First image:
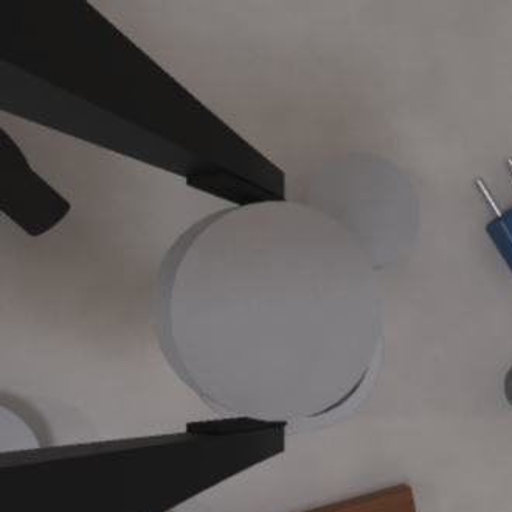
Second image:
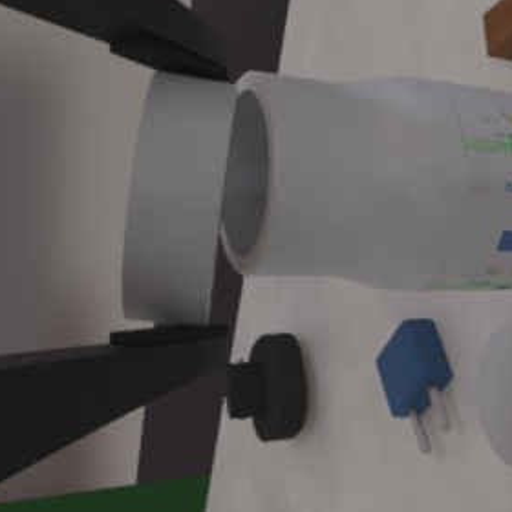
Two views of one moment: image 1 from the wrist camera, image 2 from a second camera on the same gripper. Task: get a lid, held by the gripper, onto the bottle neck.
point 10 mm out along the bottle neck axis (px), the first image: [309, 344]
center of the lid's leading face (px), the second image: [222, 207]
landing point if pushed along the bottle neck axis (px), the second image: [257, 208]
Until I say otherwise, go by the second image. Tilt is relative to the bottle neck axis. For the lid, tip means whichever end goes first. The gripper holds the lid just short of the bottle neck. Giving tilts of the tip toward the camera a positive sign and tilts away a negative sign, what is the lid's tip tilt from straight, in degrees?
+15.8°
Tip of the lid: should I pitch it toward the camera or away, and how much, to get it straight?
Away, 15.8°
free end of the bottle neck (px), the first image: [301, 346]
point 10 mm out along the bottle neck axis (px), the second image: [191, 170]
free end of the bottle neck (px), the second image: [242, 174]
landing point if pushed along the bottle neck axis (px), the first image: [258, 312]
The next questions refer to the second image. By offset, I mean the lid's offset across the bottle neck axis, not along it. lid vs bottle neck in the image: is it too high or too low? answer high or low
low
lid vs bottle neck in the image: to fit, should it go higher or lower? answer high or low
high
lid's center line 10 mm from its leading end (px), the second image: [166, 199]
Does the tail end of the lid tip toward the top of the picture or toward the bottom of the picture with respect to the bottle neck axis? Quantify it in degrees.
5.4° up
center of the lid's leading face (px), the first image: [261, 310]
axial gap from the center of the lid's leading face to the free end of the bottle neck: 6.6 mm
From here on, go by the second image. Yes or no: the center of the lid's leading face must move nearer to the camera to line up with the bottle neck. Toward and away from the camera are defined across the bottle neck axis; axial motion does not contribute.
no
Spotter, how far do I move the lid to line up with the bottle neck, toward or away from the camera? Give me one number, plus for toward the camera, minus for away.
-10.5 mm
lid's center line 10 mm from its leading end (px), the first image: [280, 312]
